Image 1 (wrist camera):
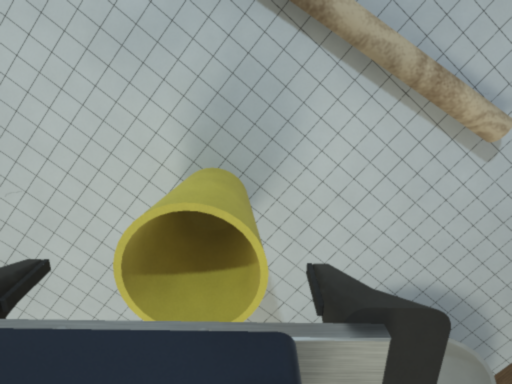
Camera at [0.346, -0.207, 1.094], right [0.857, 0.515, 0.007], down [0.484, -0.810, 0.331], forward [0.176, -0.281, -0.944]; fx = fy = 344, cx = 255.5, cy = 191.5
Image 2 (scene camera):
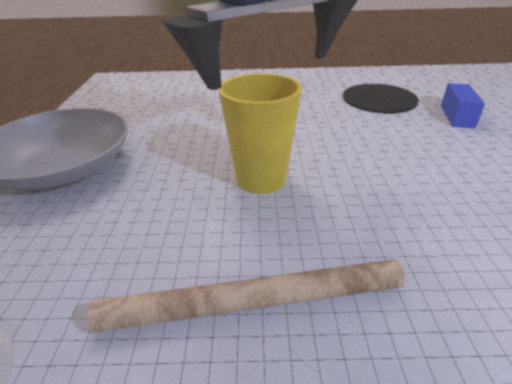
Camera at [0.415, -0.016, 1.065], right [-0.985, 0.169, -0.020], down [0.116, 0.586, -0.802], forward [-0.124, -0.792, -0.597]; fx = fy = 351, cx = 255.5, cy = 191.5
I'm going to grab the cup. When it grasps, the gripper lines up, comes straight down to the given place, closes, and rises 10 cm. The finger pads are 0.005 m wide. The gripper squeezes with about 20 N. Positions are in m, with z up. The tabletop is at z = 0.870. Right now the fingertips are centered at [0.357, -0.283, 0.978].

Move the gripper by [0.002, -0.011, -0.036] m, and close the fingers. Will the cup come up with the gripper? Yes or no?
Yes

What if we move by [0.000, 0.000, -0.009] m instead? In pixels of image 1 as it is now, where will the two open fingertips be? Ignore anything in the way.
[63, 251] and [302, 255]

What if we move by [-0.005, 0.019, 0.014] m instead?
[31, 236] and [331, 241]

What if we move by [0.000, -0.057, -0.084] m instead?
[91, 262] and [240, 264]

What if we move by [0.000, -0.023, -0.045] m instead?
[83, 251] and [269, 254]

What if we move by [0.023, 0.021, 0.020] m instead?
[106, 278] and [407, 283]
